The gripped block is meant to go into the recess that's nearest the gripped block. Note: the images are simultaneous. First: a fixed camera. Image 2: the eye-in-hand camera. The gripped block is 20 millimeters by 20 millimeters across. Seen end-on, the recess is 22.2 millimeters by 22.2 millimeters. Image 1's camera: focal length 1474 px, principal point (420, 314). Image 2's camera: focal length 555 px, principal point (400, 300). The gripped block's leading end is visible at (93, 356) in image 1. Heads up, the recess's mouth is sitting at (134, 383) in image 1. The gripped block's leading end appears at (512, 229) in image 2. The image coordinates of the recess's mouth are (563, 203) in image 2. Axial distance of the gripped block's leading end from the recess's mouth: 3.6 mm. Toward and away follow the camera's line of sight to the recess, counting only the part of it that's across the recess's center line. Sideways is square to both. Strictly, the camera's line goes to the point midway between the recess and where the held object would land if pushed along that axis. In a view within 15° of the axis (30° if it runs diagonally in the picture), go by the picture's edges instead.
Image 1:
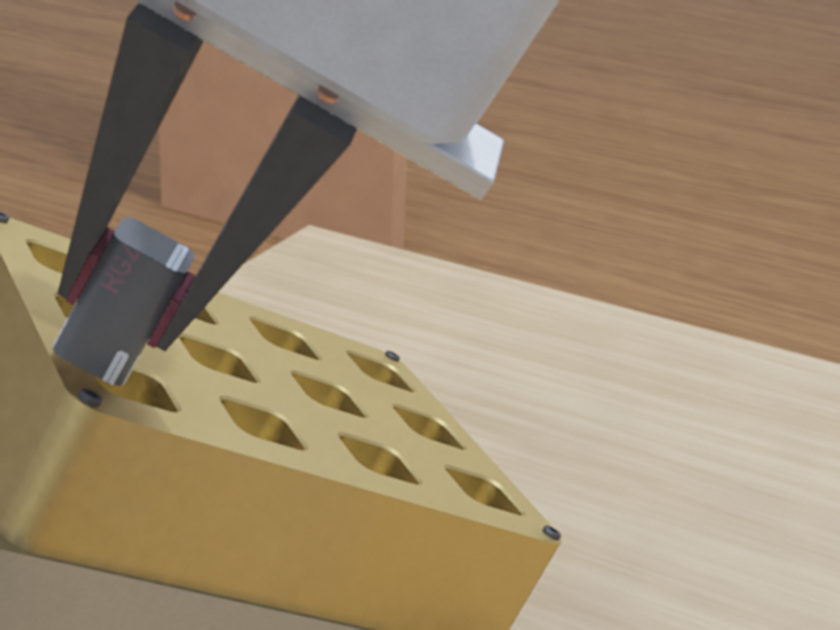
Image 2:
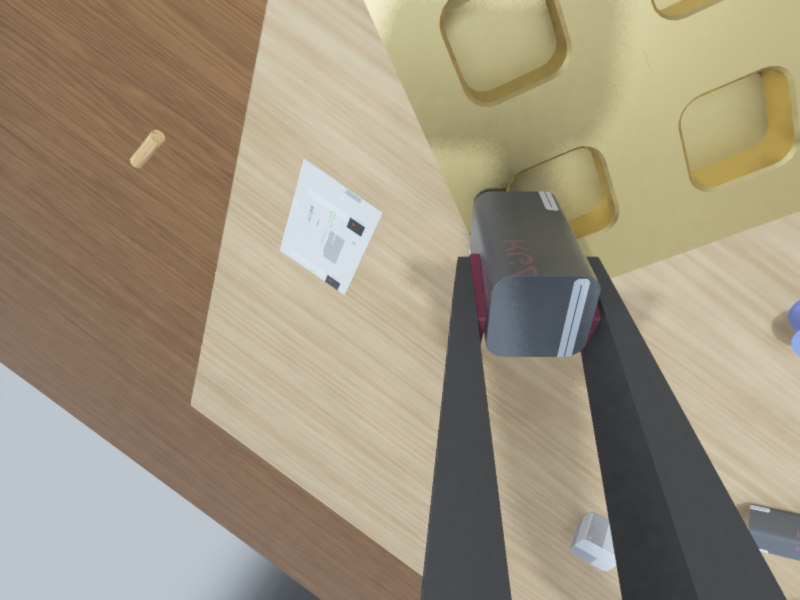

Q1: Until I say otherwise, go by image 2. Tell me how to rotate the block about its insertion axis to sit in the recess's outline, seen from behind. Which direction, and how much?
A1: Counterclockwise, 25.6 degrees

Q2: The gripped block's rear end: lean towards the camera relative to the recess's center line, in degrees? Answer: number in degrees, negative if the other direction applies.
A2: -5.5

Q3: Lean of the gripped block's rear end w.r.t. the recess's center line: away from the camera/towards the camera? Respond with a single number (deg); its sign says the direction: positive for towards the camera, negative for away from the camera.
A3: -5.5
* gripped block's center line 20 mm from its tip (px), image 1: (129, 292)
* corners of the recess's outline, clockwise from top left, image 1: (85, 352), (160, 375), (183, 414), (106, 391)
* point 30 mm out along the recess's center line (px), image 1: (184, 283)
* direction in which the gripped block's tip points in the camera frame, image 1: [-0.51, 0.81, 0.28]
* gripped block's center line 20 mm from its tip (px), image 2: (527, 276)
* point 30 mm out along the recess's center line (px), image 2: (595, 262)
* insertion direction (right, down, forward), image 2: [0.04, -0.53, 0.85]
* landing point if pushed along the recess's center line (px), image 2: (510, 222)
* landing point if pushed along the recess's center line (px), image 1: (87, 368)
